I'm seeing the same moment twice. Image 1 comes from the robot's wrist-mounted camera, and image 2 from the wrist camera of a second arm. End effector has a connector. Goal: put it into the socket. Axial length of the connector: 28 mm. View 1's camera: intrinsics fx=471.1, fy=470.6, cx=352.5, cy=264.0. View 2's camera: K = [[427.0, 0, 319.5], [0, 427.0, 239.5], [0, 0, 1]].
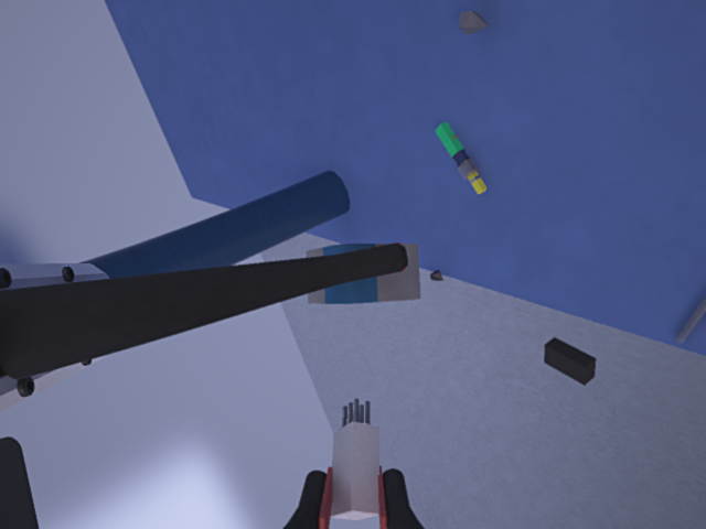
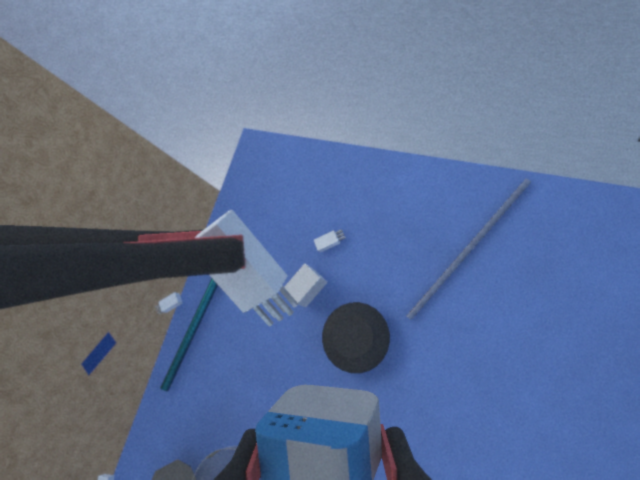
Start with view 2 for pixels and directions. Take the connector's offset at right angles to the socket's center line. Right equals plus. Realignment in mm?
-2 mm
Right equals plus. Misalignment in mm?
2 mm
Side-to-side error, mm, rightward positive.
2 mm
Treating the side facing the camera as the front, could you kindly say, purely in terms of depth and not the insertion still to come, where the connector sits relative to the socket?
In front of it
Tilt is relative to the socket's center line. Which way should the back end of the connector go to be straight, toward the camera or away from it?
Away from the camera, by 3.5°.
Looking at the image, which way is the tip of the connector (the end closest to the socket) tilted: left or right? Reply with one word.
right
